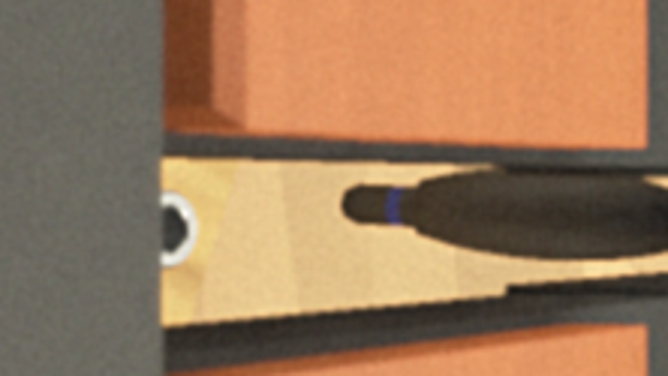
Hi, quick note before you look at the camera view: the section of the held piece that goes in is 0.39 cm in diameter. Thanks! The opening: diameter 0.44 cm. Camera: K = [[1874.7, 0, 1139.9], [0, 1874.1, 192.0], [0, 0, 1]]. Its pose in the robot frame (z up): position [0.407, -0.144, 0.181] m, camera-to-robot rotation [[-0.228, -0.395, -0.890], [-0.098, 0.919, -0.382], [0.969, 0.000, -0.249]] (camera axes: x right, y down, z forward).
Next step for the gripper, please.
Tilt the held piece's tail end 2.9° toward the top of the picture and 15.0° to the near side, pivoting on its tip. Move the held piece 2.4 mm toward the bottom of the picture and 6.2 mm to the near side. Then slide it straight in.
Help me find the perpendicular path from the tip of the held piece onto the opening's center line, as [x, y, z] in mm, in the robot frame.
[4.8, 4.6, 0.0]
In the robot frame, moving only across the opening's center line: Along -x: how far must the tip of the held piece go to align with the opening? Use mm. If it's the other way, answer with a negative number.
-4.8
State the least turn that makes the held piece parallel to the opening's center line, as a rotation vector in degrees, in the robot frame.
[-3, 15, 0]
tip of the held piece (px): (346, 203)
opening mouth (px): (171, 229)
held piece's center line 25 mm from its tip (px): (621, 217)
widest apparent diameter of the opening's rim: 48 px
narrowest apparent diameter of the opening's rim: 36 px
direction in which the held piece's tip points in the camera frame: [-1.00, -0.05, -0.01]
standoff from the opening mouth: 13.5 mm
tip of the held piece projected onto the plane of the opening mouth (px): (221, 203)
